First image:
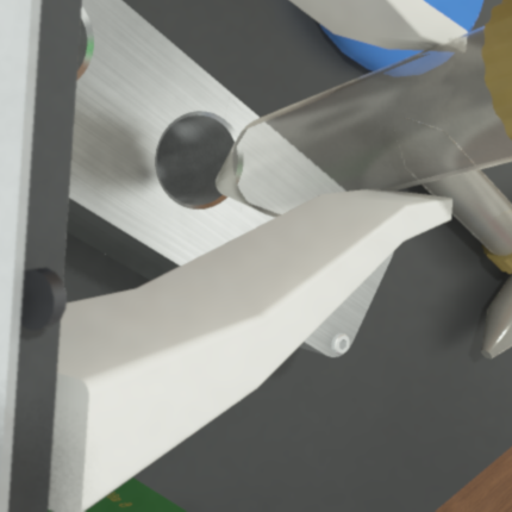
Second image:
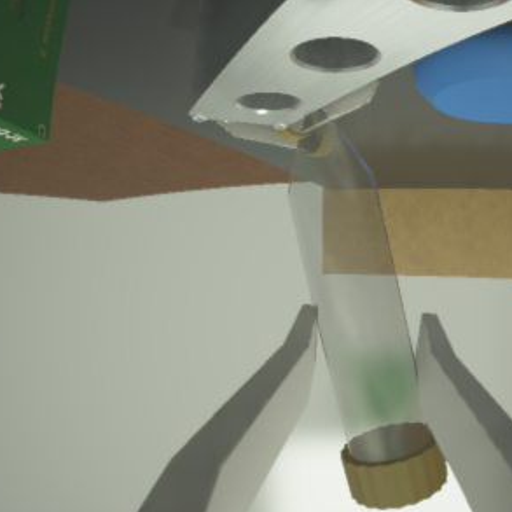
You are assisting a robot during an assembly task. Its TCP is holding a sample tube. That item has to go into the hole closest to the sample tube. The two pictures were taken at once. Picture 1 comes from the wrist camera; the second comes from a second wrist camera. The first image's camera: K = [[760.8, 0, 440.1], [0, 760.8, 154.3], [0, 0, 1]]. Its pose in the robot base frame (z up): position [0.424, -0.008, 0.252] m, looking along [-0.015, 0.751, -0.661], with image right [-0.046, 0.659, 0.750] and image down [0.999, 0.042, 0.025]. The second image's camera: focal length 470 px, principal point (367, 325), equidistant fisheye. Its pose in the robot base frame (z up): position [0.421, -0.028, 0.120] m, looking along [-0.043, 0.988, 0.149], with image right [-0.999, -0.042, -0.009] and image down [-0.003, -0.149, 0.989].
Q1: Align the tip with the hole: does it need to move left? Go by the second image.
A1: no
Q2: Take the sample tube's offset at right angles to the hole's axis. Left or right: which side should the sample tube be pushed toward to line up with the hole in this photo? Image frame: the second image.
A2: right
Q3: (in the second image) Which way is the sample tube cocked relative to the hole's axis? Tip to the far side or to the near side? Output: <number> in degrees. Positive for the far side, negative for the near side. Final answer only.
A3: 1
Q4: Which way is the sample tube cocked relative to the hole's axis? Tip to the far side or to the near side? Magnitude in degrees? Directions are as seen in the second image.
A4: far side, 1°
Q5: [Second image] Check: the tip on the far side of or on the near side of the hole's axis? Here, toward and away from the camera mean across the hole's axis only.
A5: near side
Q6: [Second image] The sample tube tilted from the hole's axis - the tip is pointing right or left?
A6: left
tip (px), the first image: (226, 183)
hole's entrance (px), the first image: (201, 160)
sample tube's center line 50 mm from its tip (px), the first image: (351, 142)
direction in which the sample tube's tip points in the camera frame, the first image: [-0.73, 0.21, 0.65]
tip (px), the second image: (314, 112)
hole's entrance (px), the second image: (335, 56)
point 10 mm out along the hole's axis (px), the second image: (334, 85)
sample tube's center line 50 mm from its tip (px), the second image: (352, 280)
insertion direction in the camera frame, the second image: [0.01, -0.99, -0.15]
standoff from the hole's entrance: 20 mm
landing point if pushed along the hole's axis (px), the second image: (316, 50)
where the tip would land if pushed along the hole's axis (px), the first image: (185, 180)
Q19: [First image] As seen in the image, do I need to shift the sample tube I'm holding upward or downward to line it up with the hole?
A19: upward
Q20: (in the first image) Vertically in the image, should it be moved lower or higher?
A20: Higher
